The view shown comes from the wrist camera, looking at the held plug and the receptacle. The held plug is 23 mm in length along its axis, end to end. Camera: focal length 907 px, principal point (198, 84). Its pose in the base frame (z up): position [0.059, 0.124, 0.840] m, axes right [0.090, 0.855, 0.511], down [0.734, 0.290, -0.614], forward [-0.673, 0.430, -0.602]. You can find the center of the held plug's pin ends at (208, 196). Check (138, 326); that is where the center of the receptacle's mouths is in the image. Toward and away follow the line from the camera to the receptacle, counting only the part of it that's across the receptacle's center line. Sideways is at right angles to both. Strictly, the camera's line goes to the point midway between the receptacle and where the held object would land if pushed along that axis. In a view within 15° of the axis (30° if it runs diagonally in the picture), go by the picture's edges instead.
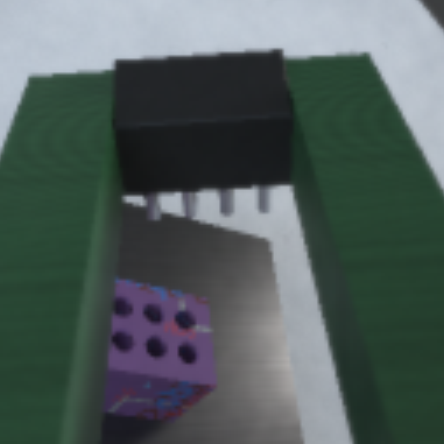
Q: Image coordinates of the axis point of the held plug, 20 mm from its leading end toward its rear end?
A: (201, 102)

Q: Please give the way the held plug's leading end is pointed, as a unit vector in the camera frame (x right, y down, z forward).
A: [0.05, 0.67, 0.74]

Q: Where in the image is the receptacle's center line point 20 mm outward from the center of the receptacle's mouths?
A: (214, 253)

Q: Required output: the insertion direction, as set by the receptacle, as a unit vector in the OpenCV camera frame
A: [-0.51, 0.61, 0.60]

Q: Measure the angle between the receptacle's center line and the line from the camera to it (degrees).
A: 39.6 degrees

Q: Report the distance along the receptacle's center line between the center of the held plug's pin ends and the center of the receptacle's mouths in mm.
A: 13.9 mm

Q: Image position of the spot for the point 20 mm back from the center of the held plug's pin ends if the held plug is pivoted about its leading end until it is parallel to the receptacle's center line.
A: (289, 111)

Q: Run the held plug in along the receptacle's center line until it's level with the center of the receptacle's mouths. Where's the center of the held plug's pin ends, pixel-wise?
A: (159, 246)

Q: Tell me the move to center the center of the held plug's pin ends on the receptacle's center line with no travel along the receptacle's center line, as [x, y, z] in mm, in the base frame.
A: [13.9, -4.3, 0.0]

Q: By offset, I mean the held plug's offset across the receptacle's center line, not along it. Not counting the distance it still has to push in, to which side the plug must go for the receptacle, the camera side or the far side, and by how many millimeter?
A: To the camera side, 13.3 mm.

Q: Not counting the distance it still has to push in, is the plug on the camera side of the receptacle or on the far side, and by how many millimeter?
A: On the far side, 13.3 mm.

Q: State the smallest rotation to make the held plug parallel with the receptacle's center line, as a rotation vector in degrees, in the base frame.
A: [-34, 0, 0]

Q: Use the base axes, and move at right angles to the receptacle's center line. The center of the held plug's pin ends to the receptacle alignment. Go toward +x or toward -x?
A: +x

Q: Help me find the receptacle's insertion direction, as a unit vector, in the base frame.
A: [0.00, 0.00, -1.00]

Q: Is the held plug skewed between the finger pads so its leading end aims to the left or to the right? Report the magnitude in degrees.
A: 0.0 degrees

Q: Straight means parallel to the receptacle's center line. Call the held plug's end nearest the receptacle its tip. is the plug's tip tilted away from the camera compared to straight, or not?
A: yes

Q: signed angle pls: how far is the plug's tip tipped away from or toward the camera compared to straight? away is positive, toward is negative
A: +23.4°

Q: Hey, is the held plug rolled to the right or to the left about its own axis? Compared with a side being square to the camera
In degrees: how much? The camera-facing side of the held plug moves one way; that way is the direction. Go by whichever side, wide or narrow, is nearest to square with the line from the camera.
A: 0.0 degrees

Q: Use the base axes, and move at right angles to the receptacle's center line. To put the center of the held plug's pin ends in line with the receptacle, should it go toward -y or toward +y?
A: -y

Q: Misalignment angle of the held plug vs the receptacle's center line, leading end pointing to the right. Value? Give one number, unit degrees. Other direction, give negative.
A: 24.8

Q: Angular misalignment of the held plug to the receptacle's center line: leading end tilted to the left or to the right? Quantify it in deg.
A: Right, 24.8 degrees
